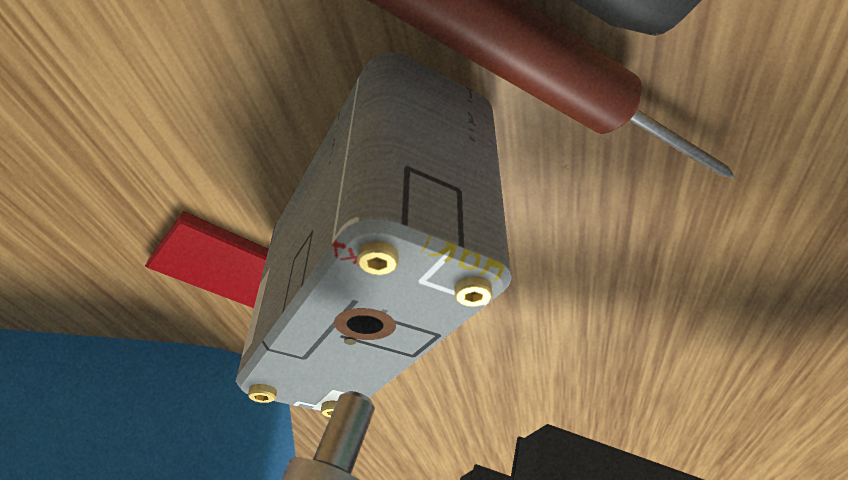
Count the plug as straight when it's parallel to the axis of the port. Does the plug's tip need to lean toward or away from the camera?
It needs to lean away from the camera.

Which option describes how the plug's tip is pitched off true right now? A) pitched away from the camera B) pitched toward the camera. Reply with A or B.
B

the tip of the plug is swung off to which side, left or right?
right

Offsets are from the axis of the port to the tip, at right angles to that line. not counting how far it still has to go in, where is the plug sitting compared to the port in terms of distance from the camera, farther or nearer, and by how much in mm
farther, 0.6 mm

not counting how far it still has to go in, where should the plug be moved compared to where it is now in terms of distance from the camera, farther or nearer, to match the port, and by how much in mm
nearer, 0.6 mm

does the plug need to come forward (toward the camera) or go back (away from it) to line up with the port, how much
forward, 0.6 mm
